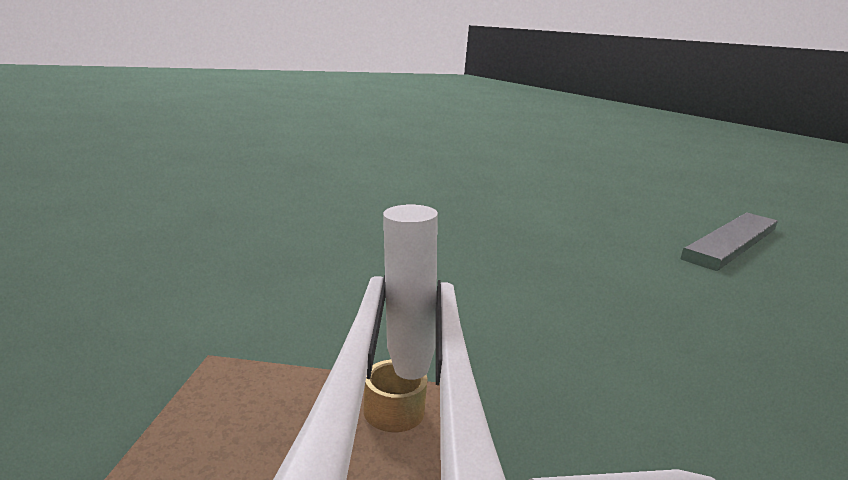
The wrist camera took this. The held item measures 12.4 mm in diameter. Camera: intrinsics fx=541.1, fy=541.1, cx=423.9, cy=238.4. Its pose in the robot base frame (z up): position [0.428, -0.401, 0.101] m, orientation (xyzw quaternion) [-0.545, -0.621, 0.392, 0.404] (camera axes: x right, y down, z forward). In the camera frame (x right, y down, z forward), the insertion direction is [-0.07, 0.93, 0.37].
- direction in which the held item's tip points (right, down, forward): [0.00, 0.93, 0.37]
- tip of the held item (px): [411, 369]

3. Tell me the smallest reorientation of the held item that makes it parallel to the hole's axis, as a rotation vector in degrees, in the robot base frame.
[-4, -1, 0]
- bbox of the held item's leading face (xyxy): [394, 359, 428, 379]

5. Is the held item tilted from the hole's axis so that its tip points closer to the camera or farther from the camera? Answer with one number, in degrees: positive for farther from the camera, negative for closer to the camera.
0.2
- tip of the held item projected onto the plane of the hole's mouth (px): [411, 377]
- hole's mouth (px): [396, 377]
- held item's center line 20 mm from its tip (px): [411, 300]

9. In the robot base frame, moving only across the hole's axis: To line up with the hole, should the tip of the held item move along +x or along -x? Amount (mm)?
0.7 mm +x

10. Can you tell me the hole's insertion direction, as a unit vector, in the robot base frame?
[0.00, 0.00, -1.00]

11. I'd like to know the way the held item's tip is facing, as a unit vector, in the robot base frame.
[-0.01, 0.07, -1.00]

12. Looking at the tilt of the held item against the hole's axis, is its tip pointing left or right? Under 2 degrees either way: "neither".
right

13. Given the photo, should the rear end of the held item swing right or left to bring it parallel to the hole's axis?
right
